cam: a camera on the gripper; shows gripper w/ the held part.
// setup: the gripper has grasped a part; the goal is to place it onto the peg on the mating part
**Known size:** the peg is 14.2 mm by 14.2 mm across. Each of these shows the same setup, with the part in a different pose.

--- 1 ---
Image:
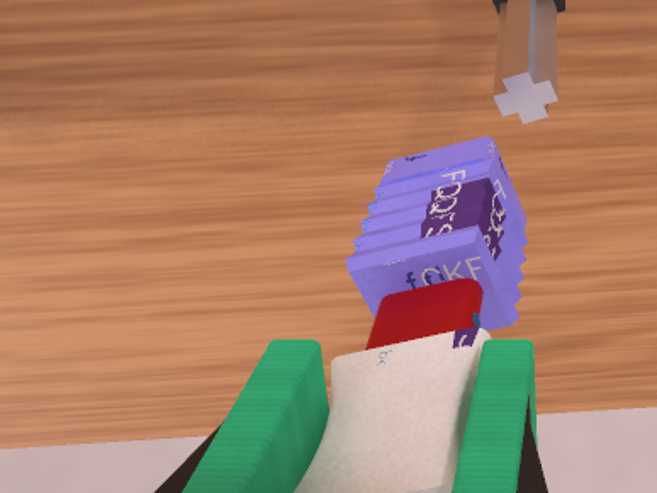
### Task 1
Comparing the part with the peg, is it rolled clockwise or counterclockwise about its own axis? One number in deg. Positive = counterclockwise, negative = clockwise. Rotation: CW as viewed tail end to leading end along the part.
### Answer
-1

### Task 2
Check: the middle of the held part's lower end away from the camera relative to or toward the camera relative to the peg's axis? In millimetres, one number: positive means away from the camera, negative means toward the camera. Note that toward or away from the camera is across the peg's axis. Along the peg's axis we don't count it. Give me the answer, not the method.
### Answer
+5.3

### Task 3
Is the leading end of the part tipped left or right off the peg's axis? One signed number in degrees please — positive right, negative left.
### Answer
+4

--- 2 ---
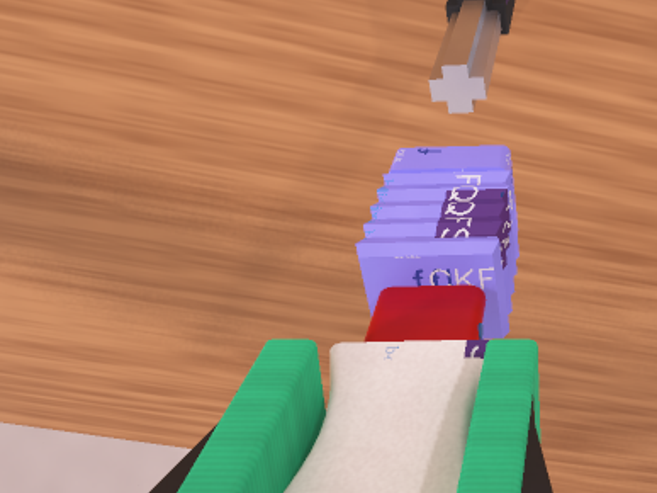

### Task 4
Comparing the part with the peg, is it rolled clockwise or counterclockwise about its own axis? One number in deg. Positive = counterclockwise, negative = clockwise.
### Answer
-1

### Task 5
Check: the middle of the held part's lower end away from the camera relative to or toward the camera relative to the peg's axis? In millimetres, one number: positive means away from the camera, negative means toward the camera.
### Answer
-2.0

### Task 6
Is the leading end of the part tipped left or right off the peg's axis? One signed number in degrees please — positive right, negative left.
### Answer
+1

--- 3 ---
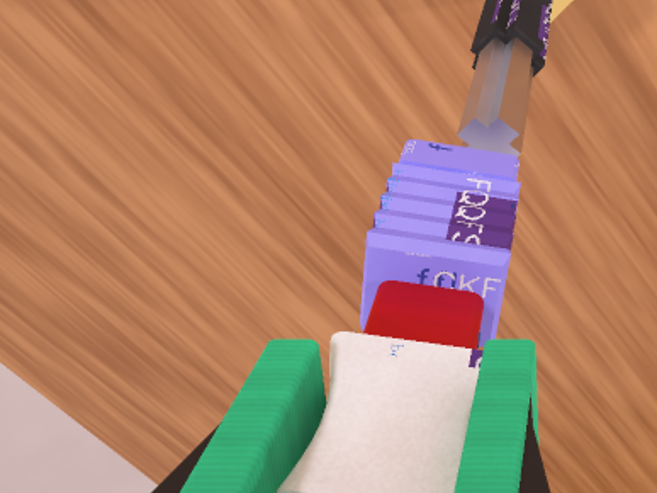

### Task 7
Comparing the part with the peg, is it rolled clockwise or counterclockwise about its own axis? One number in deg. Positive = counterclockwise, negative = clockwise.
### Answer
+33

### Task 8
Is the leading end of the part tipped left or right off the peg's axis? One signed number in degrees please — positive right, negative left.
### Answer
0

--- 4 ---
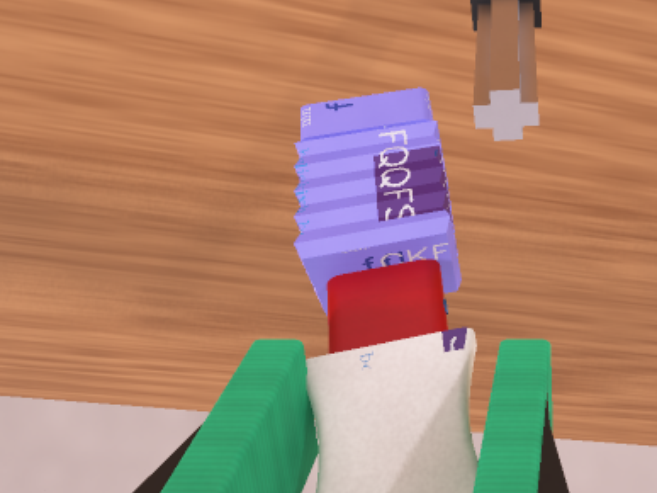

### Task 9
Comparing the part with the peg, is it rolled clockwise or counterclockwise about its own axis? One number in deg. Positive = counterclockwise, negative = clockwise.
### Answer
0

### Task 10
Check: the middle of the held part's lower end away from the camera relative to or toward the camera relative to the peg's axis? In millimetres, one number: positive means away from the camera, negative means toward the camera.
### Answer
-4.6

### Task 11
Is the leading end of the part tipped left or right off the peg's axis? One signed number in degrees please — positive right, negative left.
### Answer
-10

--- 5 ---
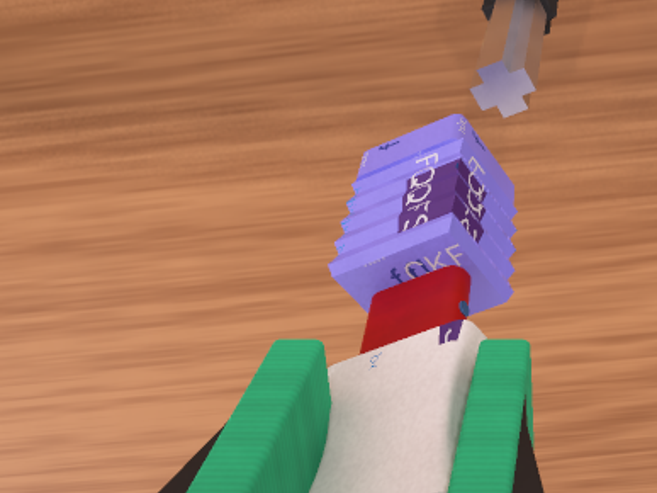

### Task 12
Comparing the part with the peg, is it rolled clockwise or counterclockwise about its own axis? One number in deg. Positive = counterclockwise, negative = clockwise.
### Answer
+2

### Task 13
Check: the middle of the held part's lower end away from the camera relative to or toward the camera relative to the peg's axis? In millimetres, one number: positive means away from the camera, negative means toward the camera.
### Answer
+7.2

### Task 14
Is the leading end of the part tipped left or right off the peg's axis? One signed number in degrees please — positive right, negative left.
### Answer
-4
